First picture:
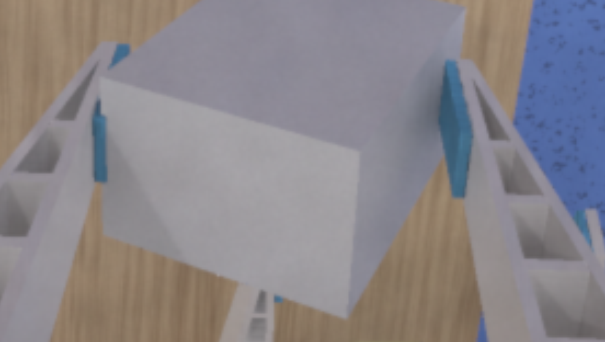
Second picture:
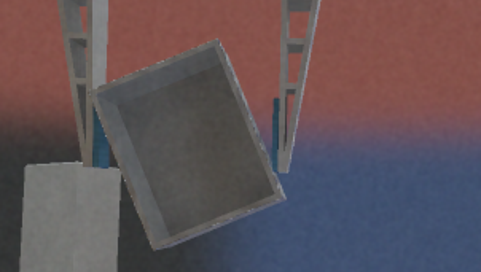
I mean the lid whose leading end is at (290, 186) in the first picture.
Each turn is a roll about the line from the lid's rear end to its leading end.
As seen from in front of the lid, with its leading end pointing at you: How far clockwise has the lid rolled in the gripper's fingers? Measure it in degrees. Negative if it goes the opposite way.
-24
